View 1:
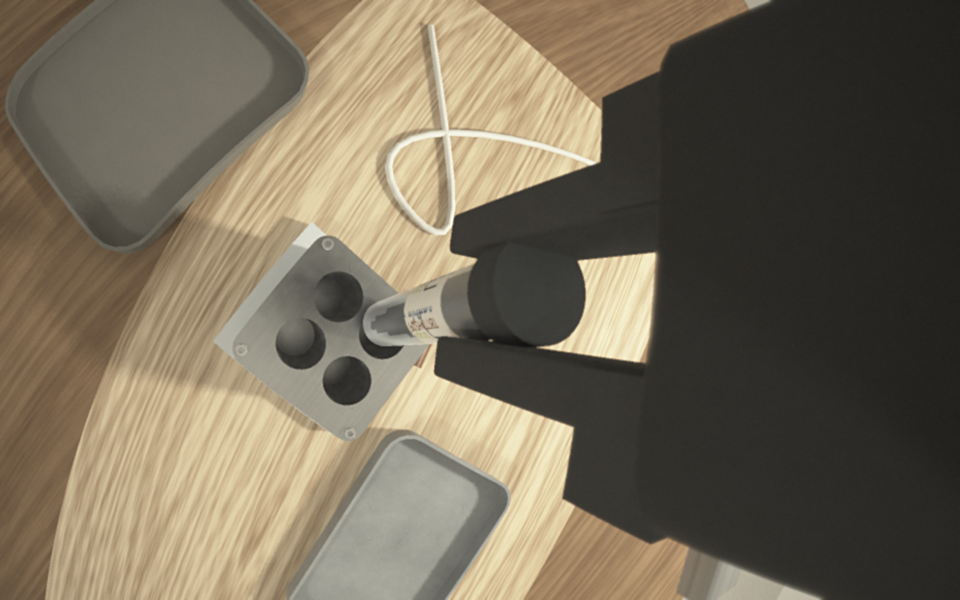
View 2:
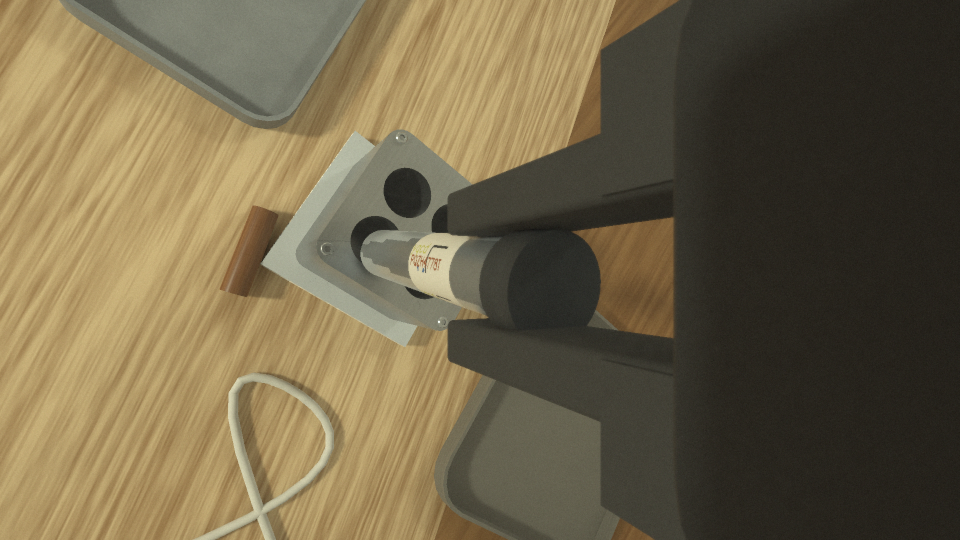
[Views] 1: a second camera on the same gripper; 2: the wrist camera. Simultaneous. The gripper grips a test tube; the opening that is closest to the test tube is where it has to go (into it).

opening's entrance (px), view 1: [383, 334]
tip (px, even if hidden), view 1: [384, 323]
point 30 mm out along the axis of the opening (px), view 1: [401, 339]
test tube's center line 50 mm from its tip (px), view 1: [421, 315]
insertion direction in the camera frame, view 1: [-0.46, 0.00, 0.89]
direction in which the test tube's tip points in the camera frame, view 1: [-0.48, 0.11, 0.87]
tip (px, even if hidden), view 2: [383, 253]
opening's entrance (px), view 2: [376, 241]
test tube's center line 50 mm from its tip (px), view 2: [425, 262]
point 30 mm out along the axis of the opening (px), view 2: [398, 236]
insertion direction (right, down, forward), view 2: [-0.51, 0.00, 0.86]
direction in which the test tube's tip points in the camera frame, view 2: [-0.50, -0.11, 0.86]
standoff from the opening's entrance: 5 mm
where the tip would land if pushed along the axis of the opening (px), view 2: [380, 253]
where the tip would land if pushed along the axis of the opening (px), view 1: [381, 323]
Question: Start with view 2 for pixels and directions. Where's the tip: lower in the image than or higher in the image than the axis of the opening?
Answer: lower
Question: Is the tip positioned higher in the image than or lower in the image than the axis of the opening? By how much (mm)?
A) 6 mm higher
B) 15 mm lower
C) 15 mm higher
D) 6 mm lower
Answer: D
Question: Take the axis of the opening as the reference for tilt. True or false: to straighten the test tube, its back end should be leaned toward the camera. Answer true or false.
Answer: false
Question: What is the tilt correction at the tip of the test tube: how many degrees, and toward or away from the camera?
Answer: 2° toward the camera
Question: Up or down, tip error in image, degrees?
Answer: Up 6°
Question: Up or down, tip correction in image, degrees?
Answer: Down 6°
